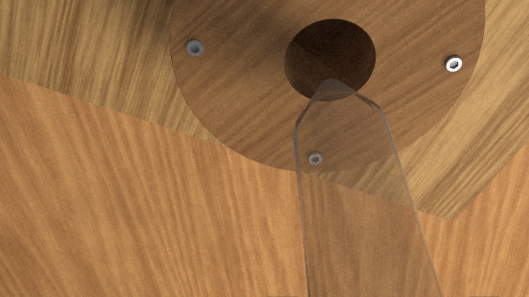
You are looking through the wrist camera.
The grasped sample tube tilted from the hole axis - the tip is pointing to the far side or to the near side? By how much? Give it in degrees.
1° to the near side

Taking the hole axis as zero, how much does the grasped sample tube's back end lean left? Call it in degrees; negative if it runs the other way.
0

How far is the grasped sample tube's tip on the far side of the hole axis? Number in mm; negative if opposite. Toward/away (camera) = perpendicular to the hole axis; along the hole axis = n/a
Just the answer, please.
4.7

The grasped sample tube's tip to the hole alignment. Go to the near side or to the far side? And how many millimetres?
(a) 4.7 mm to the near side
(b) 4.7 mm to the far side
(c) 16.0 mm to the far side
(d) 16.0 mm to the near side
a

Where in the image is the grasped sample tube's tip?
(330, 87)

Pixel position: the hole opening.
(329, 62)

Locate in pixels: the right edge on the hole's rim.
(375, 51)

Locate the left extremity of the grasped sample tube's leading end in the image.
(320, 89)

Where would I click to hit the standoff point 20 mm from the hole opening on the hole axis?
(336, 96)

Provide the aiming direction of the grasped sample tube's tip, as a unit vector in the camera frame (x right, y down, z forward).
[-0.02, -0.66, 0.75]

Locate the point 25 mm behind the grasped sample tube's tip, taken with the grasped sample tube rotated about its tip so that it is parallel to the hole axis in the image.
(340, 135)

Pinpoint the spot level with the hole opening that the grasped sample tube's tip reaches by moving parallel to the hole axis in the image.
(328, 76)

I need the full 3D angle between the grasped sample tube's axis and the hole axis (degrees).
1
